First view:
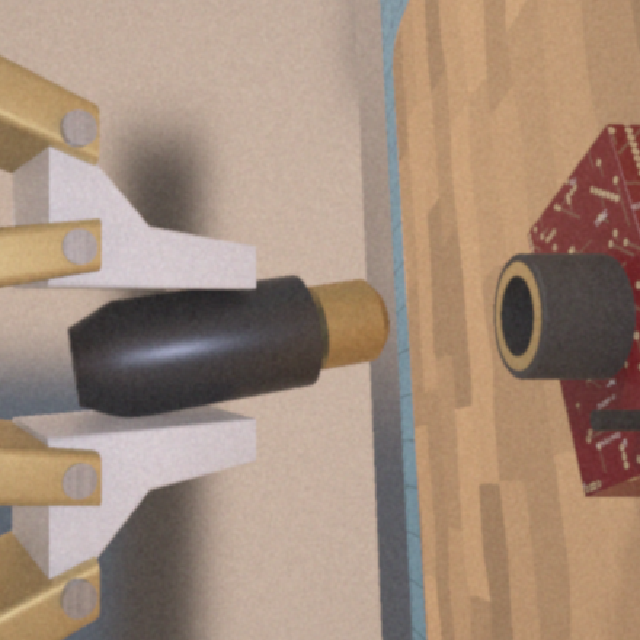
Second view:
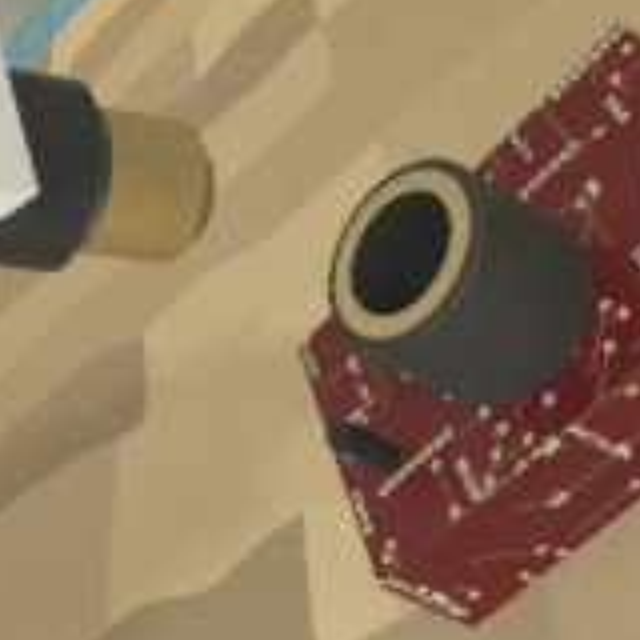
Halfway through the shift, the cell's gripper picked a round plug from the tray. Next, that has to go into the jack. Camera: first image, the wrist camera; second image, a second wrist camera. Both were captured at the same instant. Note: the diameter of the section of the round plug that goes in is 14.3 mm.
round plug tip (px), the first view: (375, 318)
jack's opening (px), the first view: (516, 316)
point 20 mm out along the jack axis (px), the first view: (406, 316)
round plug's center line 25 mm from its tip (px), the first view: (237, 340)
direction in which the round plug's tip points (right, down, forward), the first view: [0.95, -0.14, 0.26]
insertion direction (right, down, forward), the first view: [1.00, 0.00, 0.01]
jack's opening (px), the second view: (398, 252)
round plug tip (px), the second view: (189, 194)
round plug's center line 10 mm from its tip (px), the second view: (97, 180)
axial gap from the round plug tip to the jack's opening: 0.0269 m
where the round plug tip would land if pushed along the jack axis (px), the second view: (396, 300)
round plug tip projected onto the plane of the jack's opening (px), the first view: (530, 318)

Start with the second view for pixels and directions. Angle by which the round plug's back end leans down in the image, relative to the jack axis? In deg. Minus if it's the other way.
16.6

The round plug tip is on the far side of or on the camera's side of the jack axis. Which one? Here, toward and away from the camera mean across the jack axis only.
camera's side

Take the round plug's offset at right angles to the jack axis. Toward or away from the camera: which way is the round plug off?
Toward the camera

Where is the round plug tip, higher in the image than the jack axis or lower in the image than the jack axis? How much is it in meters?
0.0047 m lower

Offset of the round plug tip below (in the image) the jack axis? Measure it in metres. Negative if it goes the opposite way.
0.0047

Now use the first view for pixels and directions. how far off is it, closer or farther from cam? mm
closer, 5.7 mm
